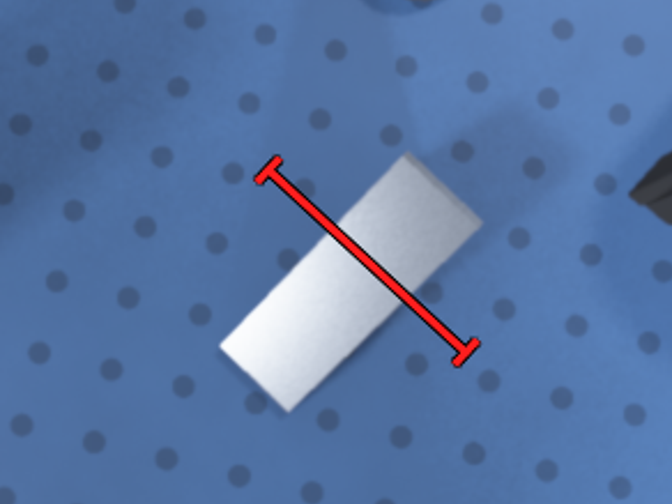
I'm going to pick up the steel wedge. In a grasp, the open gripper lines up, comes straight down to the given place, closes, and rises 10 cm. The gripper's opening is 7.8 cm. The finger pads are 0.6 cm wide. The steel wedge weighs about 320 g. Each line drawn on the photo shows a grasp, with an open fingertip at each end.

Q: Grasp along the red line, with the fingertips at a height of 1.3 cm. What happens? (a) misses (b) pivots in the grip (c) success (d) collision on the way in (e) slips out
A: c
